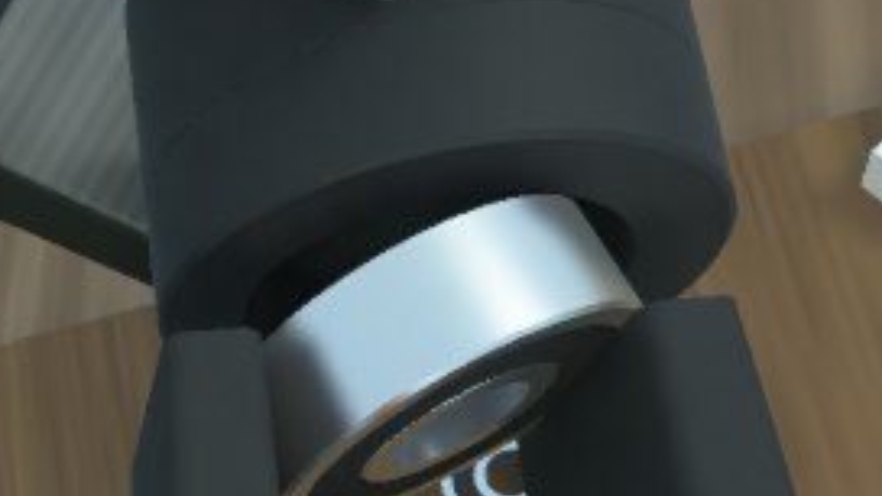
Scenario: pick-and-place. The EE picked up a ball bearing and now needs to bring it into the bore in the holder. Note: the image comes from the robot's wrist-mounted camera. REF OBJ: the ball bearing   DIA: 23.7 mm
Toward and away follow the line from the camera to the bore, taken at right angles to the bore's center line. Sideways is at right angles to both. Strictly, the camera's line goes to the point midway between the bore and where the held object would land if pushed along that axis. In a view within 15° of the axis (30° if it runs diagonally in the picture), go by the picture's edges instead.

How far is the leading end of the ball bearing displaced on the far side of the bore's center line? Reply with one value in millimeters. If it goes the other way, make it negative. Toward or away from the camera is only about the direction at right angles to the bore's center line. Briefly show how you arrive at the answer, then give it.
Leading end at (396, 323), bore at (433, 292)
Gap along the axis ≈ 4.3 mm
Pushed straight in, it lands at (386, 260)
Its miss has a component of 41.2 px towards the camera
Scale that way ≈ 6.86 px/mm
Offset = 41.2 / 6.86 = 6.0 mm
Answer: -6.0
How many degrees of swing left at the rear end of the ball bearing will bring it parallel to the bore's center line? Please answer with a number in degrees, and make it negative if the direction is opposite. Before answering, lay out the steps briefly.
Leading end at (396, 323)
10 mm back along its center line: (479, 460)
If it were straight, that would be at (420, 476)
The difference has a component of 60.7 px right
At about 17.79 px/mm, that's 60.7 / 17.79 = 3.4 mm
Its rear end leans asin(3.4 / 10) = 20° that way, so its leading end points left
Answer: 20
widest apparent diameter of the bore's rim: 401 px
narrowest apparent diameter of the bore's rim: 161 px
